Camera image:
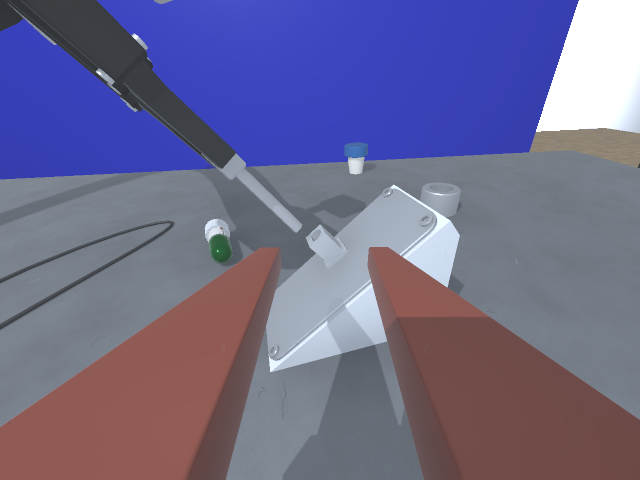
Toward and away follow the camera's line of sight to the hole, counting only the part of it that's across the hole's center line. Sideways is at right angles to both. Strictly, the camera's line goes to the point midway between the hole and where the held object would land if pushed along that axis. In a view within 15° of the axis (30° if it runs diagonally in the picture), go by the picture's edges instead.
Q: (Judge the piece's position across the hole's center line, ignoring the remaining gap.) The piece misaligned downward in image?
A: Yes
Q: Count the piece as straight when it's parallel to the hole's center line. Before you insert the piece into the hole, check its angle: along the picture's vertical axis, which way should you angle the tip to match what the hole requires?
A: Up
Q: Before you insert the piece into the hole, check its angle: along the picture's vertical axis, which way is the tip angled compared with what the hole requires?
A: Down
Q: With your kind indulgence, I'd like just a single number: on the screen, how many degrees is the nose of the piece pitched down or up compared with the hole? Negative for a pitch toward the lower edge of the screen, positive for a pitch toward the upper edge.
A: -3°
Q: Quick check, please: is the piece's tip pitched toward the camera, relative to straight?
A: Yes
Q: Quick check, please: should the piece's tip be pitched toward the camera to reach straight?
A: No
